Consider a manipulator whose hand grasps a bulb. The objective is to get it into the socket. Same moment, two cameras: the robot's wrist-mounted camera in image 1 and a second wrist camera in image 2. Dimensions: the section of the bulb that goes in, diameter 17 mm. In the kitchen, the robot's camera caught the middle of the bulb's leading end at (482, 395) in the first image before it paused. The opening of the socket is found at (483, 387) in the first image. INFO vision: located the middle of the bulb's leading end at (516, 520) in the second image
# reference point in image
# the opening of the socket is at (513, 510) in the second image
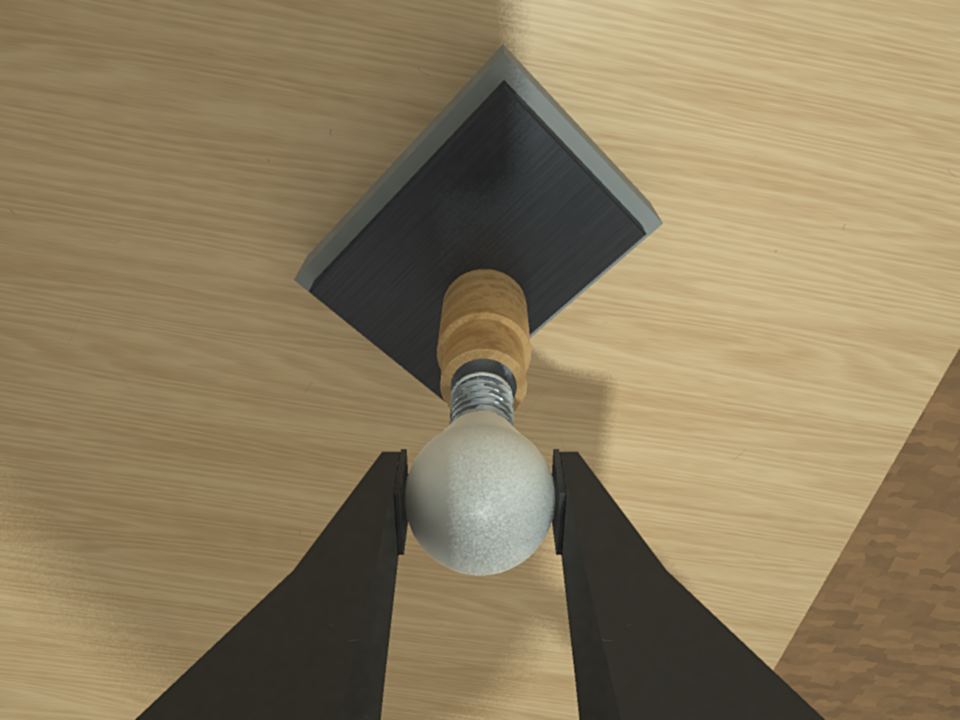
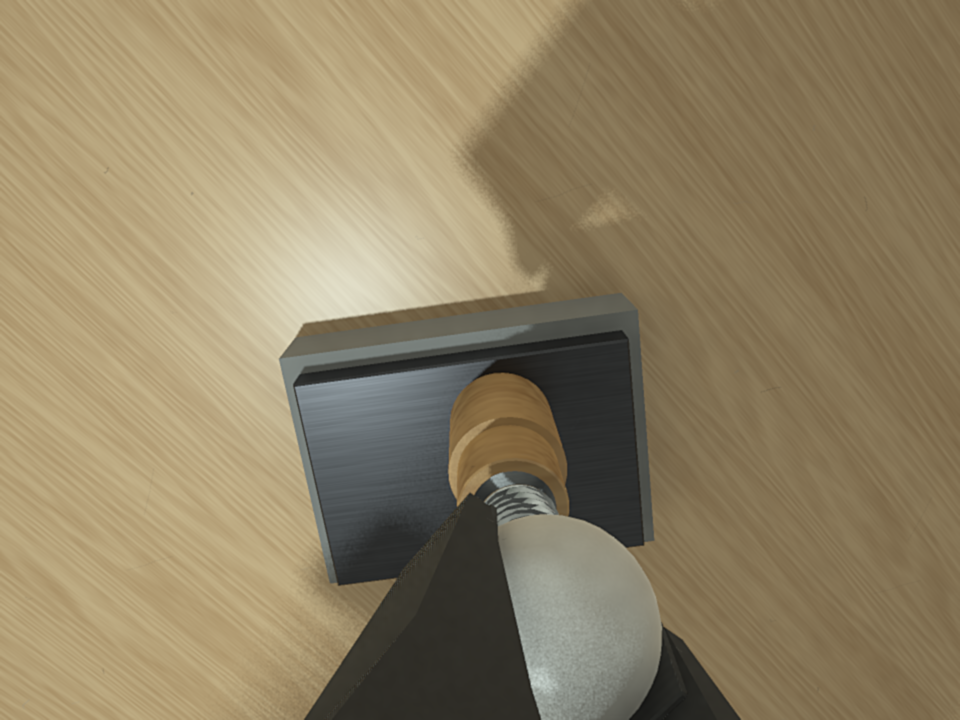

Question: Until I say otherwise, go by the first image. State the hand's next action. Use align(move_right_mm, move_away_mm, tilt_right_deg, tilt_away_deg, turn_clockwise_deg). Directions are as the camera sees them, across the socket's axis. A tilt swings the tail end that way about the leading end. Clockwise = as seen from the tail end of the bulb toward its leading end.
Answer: align(0.3, -0.2, 0, -5, 0)
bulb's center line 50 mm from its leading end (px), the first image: (479, 539)
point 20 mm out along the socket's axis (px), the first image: (483, 429)
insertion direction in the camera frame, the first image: [0.01, -0.50, 0.87]
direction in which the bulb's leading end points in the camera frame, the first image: [0.02, -0.58, 0.82]
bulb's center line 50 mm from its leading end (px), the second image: (564, 677)
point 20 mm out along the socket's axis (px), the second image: (520, 563)
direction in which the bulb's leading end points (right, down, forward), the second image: [-0.09, -0.23, 0.97]
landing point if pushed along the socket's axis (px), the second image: (515, 510)
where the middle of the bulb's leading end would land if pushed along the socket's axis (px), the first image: (482, 387)
